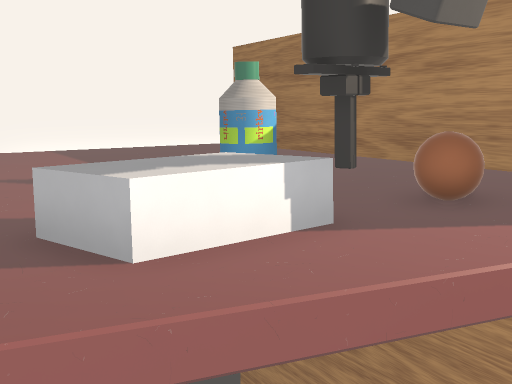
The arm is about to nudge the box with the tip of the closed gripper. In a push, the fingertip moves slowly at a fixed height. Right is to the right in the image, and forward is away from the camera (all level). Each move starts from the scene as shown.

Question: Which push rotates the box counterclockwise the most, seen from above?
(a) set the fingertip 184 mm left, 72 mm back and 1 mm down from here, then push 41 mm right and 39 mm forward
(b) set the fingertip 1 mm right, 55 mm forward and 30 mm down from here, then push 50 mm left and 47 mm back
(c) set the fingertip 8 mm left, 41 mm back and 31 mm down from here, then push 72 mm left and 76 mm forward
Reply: (c)
